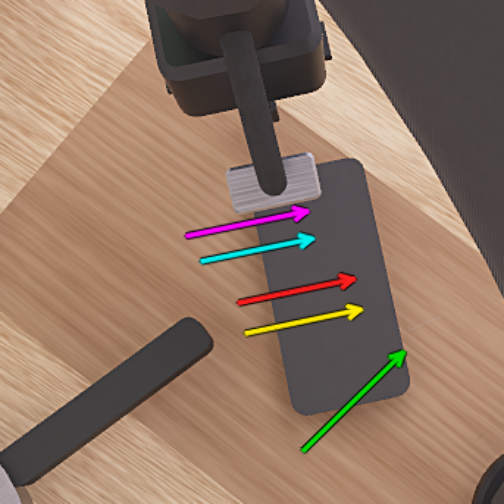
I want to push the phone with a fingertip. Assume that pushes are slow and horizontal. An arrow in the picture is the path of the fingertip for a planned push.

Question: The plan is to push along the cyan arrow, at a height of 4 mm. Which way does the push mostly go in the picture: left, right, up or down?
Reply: right

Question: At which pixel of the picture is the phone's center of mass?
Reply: (328, 284)

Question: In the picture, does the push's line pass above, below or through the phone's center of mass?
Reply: Above it

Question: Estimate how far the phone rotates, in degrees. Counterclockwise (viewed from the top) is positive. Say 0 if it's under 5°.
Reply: -23
